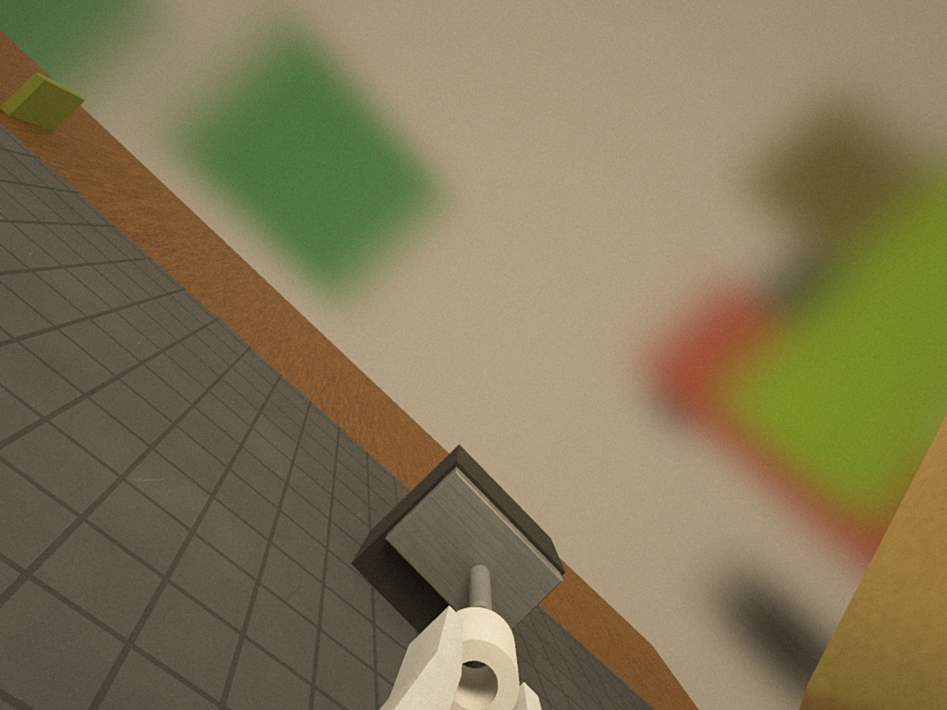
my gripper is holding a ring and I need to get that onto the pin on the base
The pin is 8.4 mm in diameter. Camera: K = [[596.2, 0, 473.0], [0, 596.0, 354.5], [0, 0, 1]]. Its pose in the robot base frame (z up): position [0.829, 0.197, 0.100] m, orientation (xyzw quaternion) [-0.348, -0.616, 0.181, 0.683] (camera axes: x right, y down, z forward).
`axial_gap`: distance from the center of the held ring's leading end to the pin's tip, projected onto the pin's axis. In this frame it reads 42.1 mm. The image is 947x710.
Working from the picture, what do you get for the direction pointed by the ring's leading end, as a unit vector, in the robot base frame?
[-0.96, 0.29, -0.01]
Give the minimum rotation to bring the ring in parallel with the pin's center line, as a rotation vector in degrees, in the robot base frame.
[0, 0, 2]
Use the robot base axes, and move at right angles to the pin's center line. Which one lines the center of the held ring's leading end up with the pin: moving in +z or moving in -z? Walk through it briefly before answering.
Move right ≈ 1.8 mm, along [0.17, 0.66, 0.73]
Move away from the camera ≈ 9.4 mm, along [0.18, 0.70, -0.69]
z: 1.8 × 0.73 + 9.4 × -0.69 = -5.2 mm
=> -z
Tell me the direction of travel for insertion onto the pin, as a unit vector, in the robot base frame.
[-0.97, 0.25, 0.00]
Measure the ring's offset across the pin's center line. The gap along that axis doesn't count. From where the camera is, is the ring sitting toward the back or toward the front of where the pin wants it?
front
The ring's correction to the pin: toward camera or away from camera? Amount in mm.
Away from camera, 9.4 mm.
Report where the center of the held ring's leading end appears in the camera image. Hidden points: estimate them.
(475, 646)
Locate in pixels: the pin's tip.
(480, 614)
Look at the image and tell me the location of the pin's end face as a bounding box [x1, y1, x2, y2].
[471, 605, 489, 623]
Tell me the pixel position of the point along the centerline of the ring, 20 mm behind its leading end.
(474, 684)
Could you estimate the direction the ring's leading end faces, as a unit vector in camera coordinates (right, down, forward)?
[0.02, 0.03, 1.00]
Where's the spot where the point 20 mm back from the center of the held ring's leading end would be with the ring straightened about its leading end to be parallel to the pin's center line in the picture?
(475, 687)
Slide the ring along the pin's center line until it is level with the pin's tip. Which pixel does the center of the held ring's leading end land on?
(474, 587)
